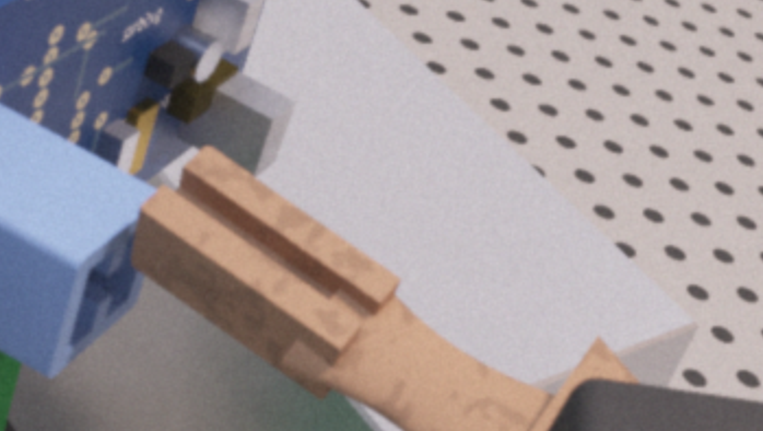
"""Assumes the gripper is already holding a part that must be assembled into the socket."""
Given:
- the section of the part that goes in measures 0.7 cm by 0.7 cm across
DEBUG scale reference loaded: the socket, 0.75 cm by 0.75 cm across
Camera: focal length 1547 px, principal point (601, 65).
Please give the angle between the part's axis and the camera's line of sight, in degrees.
73
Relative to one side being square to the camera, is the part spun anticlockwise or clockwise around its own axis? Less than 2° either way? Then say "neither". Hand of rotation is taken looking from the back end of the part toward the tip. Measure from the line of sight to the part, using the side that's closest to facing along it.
clockwise
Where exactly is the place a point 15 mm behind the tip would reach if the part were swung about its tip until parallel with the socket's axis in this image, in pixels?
(357, 307)
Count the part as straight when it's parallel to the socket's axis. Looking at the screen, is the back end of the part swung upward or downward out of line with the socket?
downward
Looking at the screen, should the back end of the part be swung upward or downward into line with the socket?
upward
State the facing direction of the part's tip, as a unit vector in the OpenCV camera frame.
[-0.83, -0.54, 0.13]
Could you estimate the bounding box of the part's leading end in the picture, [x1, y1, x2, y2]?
[129, 144, 205, 263]
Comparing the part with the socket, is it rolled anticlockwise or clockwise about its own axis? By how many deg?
18° anticlockwise
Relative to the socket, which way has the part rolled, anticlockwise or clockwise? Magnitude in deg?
18° anticlockwise
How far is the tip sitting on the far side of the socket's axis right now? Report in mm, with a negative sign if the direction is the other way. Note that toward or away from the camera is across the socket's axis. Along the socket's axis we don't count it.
-2.5
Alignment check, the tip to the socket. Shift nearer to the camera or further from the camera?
further
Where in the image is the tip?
(167, 203)
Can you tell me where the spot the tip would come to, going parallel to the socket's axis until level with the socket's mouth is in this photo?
(151, 195)
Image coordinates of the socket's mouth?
(109, 285)
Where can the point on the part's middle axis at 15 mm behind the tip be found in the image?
(344, 328)
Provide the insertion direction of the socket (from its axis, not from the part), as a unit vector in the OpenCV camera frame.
[-0.88, -0.45, 0.12]
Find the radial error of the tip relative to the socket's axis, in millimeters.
7.1
